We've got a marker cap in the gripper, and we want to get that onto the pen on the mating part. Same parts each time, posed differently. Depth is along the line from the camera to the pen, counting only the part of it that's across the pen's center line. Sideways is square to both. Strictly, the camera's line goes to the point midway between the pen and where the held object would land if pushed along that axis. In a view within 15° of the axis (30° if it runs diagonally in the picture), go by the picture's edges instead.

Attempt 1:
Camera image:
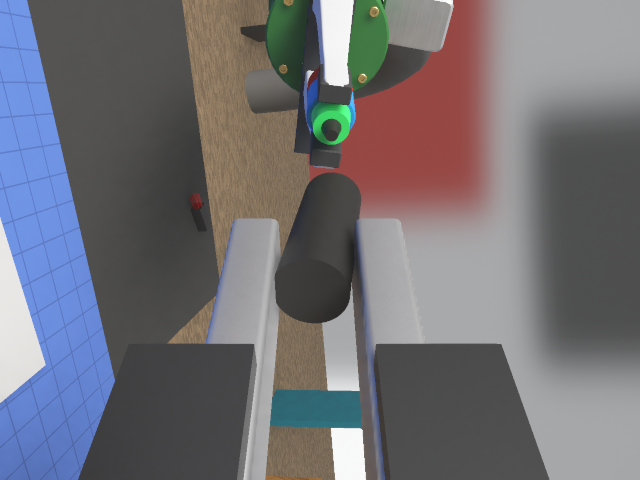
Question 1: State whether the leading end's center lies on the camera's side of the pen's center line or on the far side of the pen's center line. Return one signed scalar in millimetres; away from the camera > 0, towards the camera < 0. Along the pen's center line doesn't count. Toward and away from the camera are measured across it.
5.6
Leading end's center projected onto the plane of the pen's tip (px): [330, 149]

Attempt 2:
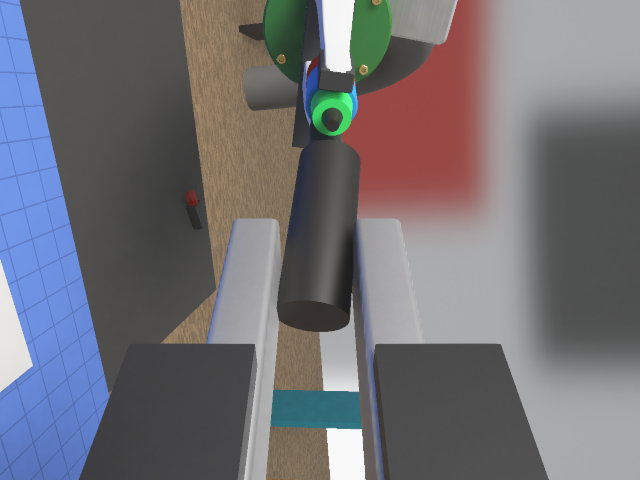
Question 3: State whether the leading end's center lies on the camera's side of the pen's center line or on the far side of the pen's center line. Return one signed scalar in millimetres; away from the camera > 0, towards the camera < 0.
-1.2
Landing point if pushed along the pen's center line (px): [328, 122]

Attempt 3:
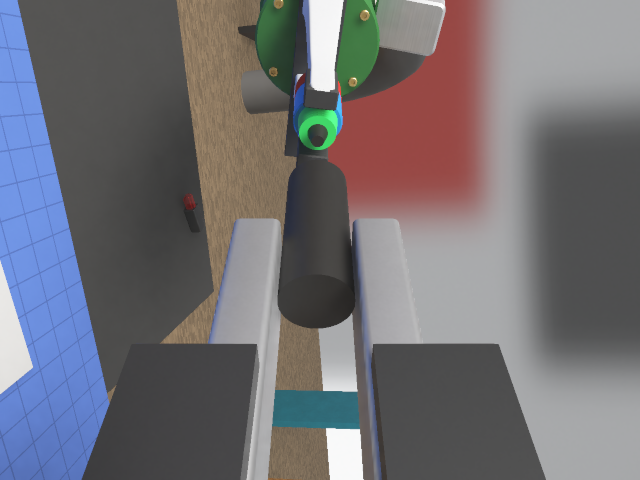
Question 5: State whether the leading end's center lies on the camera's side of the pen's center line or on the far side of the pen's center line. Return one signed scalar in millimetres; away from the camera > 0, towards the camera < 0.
0.0
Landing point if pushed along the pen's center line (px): [317, 141]

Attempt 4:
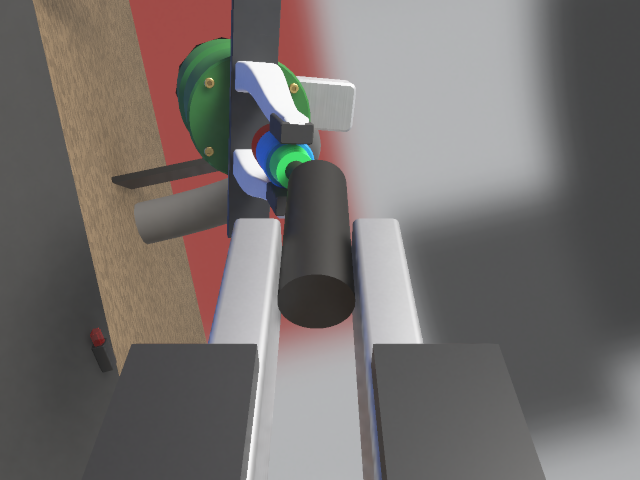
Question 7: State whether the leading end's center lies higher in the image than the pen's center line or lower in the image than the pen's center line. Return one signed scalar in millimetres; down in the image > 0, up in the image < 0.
-1.3
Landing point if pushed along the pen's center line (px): [305, 171]

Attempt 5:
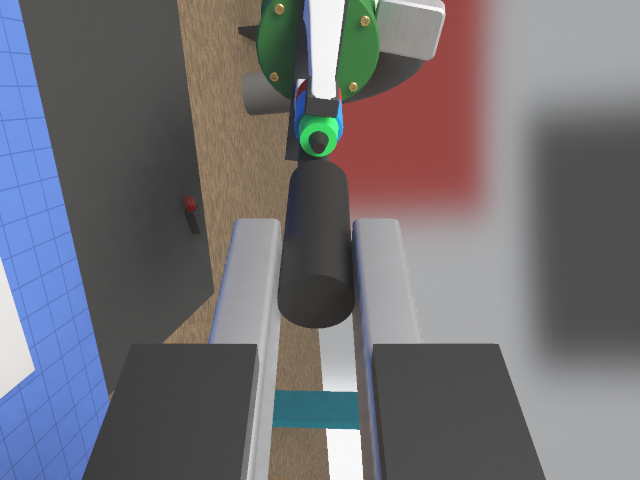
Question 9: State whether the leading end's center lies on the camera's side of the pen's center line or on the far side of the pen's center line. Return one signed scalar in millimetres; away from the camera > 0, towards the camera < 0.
-2.7
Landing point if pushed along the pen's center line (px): [318, 141]

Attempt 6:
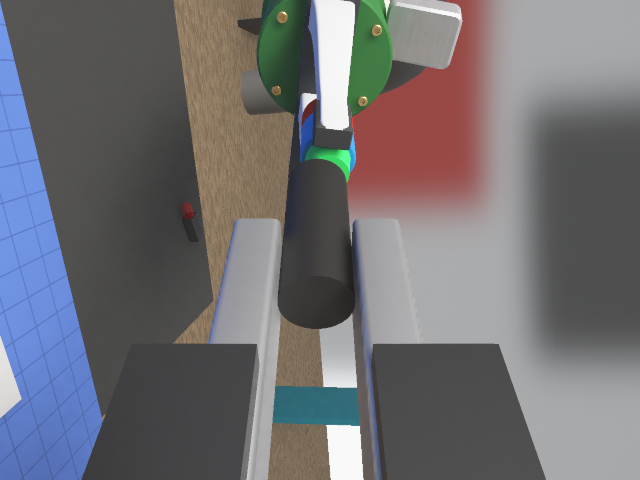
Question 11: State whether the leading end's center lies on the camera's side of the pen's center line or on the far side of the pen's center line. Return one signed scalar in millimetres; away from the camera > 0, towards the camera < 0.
-1.1
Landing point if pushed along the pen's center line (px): [317, 182]

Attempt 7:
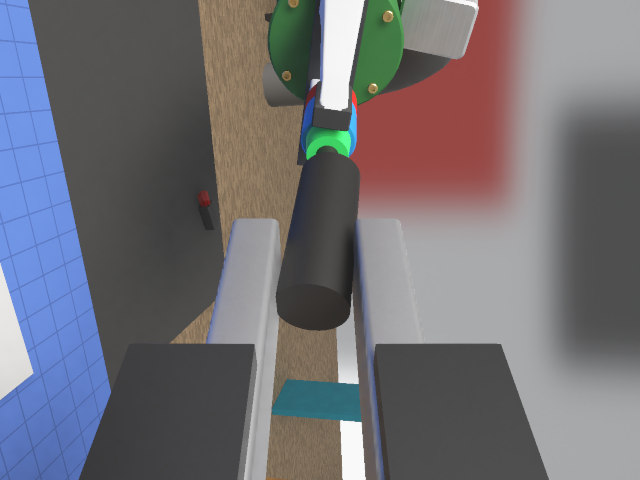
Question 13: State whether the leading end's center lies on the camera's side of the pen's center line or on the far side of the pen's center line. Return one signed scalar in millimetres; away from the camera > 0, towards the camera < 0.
0.2
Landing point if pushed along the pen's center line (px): [331, 166]

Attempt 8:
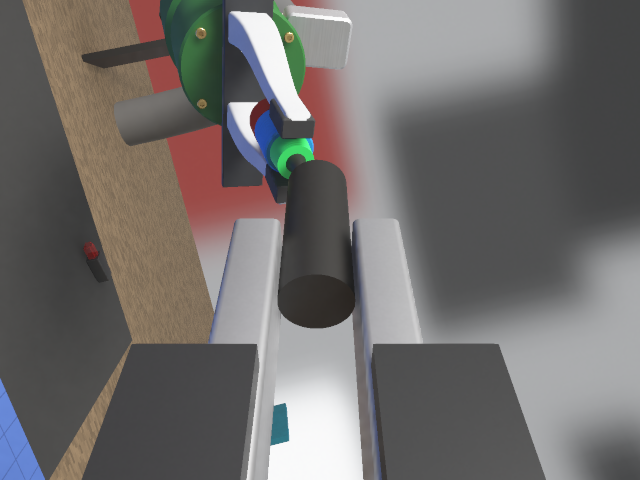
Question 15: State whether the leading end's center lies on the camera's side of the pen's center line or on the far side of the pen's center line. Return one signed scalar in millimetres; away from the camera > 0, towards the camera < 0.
-5.2
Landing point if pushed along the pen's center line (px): [300, 156]
